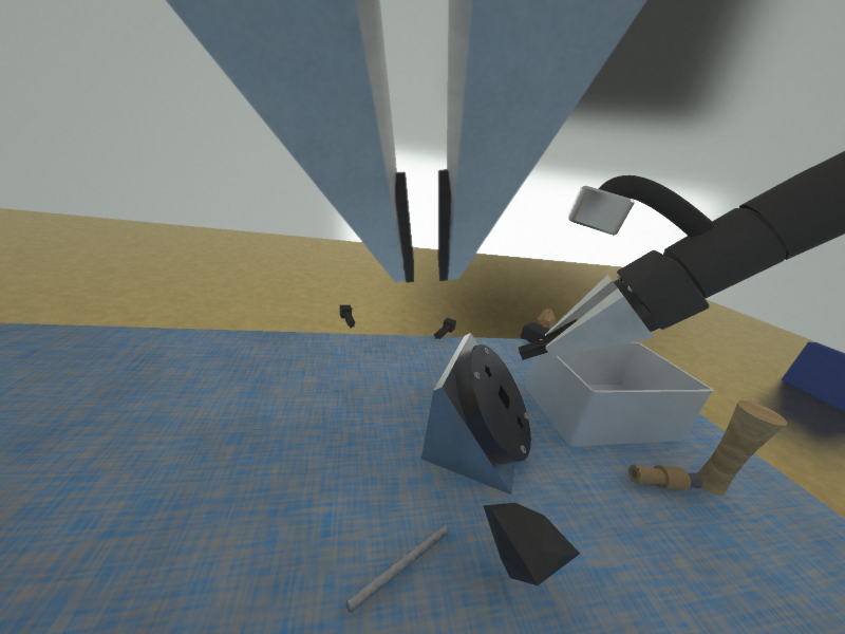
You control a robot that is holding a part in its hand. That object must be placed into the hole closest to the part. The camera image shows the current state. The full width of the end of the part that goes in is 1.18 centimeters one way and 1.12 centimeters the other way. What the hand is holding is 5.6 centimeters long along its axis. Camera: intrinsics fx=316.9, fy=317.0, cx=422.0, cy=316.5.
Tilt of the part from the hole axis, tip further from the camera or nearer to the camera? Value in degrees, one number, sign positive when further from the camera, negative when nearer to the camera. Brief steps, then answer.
If it were straight, the part would be seen about 75° from end-on
It's seen about 83° from end-on
Its tail end leans 83 - 75 = 8° further from the camera, so its tip points nearer to the camera
Answer: -8
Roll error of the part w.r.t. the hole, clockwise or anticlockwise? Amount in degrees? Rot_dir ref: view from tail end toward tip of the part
Unclear from this view: probably between 16° clockwise and 20° anticlockwise. I'd look again from closer, or from another side.
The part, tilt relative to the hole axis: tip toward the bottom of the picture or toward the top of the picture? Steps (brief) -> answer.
Tip at (520, 354)
10 mm back along its center line: (532, 350)
If it were straight, that would be at (531, 349)
The difference has a component of 0.9 px toward the bottom of the picture
At about 1.22 px/mm, that's 0.9 / 1.22 = 0.7 mm
Its tail end leans asin(0.7 / 10) = 4° that way, so its tip points toward the top of the picture
Answer: up
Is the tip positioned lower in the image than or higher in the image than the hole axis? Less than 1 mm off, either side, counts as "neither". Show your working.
Tip at (520, 354), hole at (488, 371)
Gap along the axis ≈ 30.2 mm
Pushed straight in, it lands at (489, 366)
Its miss has a component of 4.1 px toward the top of the picture
Scale that way ≈ 1.16 px/mm
Offset = 4.1 / 1.16 = 3.5 mm
Answer: higher
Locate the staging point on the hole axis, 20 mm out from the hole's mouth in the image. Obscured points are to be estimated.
(508, 363)
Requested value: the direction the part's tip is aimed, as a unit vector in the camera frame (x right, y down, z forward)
[-0.87, 0.35, 0.35]
